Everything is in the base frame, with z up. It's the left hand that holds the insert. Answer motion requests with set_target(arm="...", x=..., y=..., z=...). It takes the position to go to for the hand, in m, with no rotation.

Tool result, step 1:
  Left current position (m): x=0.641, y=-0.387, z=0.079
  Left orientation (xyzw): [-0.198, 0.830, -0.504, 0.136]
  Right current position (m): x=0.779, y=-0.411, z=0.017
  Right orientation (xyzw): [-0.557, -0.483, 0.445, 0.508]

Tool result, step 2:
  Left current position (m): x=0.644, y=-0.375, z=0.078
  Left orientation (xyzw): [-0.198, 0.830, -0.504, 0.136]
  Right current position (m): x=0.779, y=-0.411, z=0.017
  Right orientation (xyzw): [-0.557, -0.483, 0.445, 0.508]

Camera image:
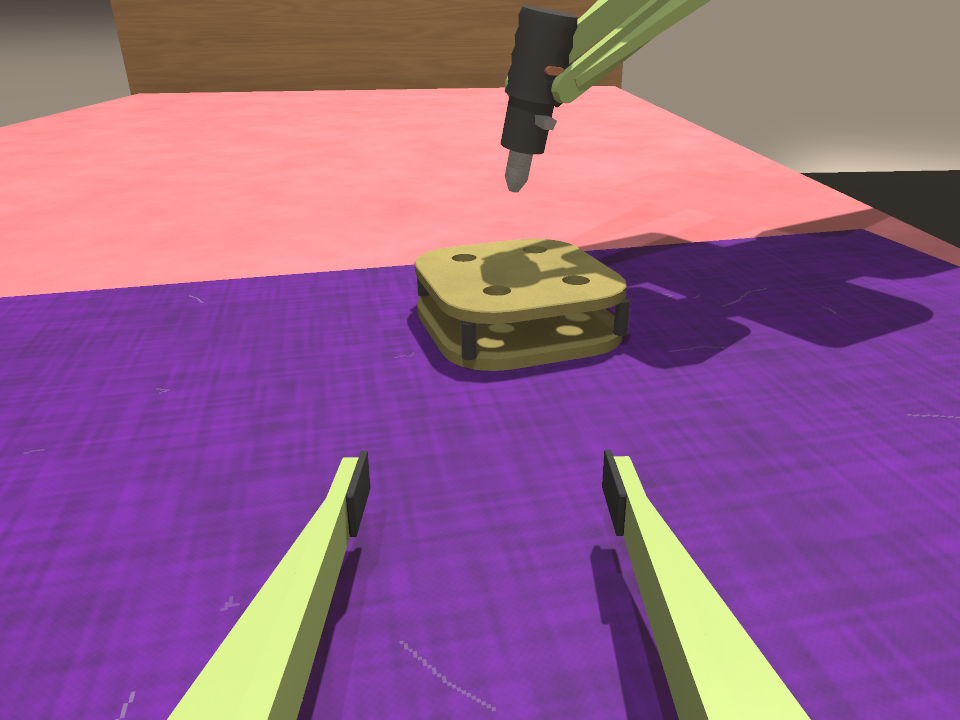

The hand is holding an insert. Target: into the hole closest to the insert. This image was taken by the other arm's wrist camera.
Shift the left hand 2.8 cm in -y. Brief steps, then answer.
Now at x=0.644, y=-0.375, z=0.078
Move by x=0.000, y=-0.028, z=0.000
x: 0.644 + 0.000 = 0.644
y: -0.375 - 0.028 = -0.403
z: 0.078 + 0.000 = 0.078
So: set_target(arm="left", x=0.644, y=-0.403, z=0.078)
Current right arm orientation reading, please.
[-0.557, -0.483, 0.445, 0.508]
